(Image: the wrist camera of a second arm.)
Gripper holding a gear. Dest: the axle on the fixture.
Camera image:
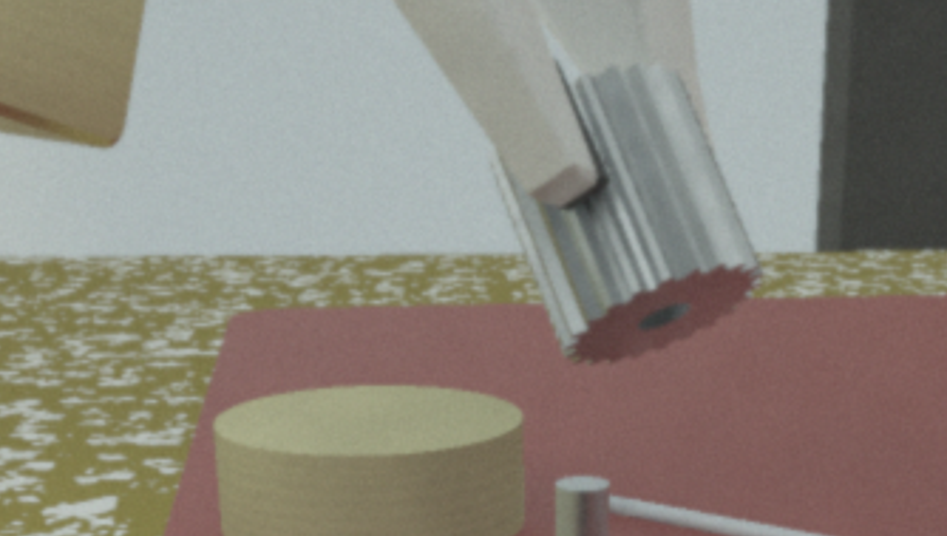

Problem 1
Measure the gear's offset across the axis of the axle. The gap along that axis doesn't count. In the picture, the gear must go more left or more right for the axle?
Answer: More left
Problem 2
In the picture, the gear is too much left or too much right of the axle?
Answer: Too much right
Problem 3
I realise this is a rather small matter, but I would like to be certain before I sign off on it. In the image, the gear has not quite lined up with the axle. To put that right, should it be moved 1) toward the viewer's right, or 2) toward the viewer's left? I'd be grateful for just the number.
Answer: 2
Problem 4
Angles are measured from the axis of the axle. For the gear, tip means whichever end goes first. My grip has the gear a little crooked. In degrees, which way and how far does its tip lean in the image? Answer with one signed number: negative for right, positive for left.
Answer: -22°
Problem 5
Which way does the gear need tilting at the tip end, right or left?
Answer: Left
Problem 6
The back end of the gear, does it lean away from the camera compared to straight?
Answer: Yes
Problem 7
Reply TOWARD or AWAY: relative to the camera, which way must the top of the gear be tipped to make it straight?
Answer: TOWARD
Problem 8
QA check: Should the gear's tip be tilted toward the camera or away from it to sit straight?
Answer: The tip should be tilted 28° away from the camera.
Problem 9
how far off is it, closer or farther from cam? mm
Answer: farther, 4.7 mm
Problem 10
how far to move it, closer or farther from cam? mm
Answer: closer, 4.7 mm
